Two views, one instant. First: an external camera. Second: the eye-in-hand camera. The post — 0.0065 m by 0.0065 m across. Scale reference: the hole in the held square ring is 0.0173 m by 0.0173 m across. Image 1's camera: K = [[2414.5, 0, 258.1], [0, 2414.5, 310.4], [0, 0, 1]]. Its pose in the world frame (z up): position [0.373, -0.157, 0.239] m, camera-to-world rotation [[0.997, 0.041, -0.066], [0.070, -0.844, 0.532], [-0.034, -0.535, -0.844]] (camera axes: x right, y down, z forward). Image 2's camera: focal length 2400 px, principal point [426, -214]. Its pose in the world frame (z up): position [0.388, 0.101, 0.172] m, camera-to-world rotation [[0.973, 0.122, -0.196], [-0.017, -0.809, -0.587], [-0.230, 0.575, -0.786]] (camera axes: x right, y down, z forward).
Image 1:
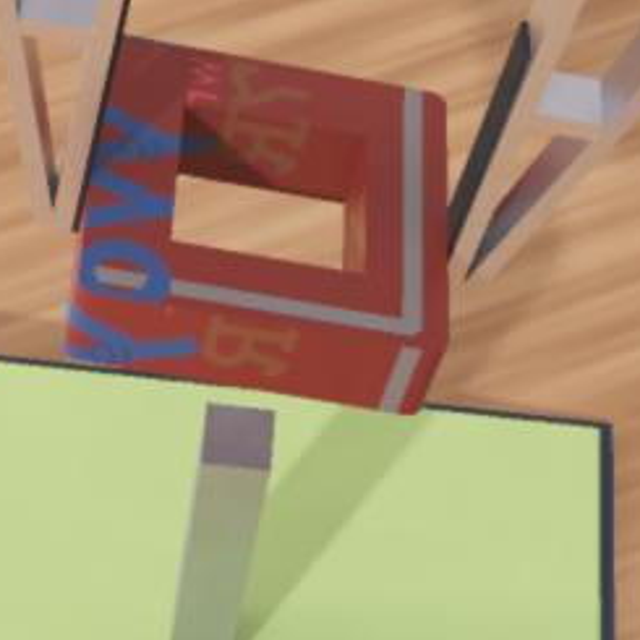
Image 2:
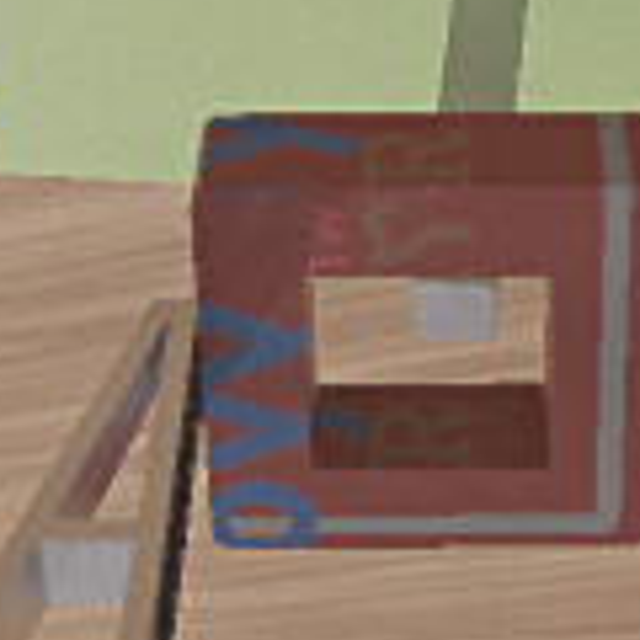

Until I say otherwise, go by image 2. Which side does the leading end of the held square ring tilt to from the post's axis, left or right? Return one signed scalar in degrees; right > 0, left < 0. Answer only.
-5

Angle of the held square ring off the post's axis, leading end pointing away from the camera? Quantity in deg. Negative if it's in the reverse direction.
10

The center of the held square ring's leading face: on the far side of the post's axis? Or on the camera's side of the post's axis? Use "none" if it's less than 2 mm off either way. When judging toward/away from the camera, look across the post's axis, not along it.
camera's side

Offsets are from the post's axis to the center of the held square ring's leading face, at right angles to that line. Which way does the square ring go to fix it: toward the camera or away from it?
Away from the camera, 13 mm.
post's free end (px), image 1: [238, 436]
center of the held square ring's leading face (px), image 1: [251, 255]
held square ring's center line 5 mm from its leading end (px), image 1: [262, 218]
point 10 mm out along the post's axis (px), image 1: [249, 382]
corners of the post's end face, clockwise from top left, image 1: [206, 402], [275, 410], [271, 471], [201, 463]
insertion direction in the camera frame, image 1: [-0.10, 0.52, 0.85]
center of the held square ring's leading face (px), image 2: [429, 292]
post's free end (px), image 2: [454, 312]
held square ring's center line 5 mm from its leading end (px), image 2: [429, 335]
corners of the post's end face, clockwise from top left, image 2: [413, 282], [494, 287], [494, 341], [415, 336]
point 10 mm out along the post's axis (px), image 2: [442, 410]
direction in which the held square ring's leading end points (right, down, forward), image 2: [0.00, -0.45, 0.89]
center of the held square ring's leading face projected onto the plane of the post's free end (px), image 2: [442, 193]
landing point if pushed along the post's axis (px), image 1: [241, 312]

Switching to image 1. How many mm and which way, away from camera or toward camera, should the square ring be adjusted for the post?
13 mm toward the camera.

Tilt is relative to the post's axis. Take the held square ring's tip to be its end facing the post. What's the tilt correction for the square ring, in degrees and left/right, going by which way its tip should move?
5° right

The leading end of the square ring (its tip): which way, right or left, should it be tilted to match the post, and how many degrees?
Right, 5°
